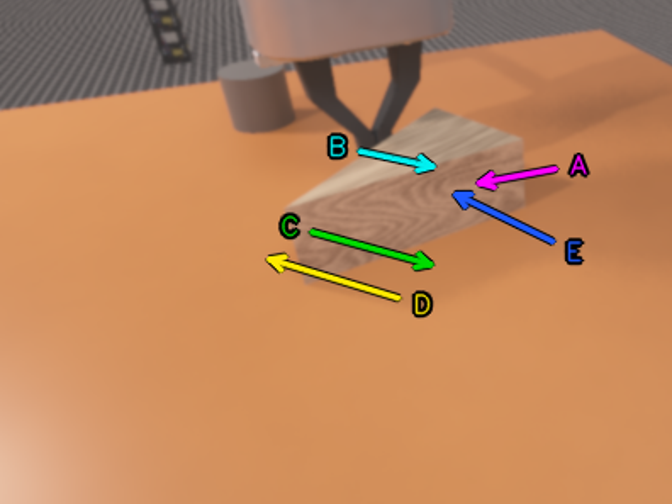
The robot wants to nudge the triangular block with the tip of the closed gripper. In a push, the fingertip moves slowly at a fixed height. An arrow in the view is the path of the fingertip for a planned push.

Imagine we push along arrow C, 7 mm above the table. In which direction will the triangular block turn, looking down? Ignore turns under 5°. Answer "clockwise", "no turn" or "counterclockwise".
counterclockwise

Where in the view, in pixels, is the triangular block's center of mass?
[427, 182]

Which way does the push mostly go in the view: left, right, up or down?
right

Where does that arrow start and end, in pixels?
From [312, 232] to [430, 264]
